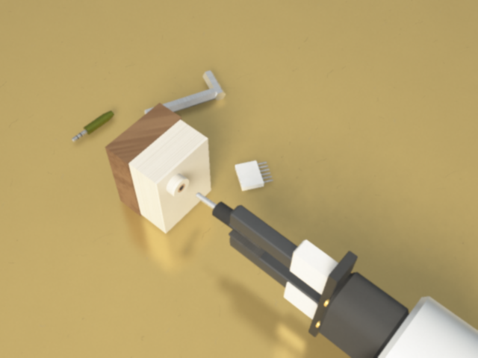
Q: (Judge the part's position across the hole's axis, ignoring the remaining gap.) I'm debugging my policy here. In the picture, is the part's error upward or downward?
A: Upward
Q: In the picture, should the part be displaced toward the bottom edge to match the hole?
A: Yes
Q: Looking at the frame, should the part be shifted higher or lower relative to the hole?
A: Lower
